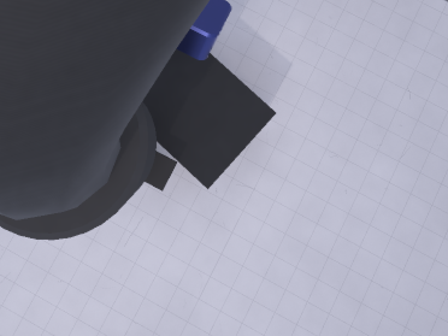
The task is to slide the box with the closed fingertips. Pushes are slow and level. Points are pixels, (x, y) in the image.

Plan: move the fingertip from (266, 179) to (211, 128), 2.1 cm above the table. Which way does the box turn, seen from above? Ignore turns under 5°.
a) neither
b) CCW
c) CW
a
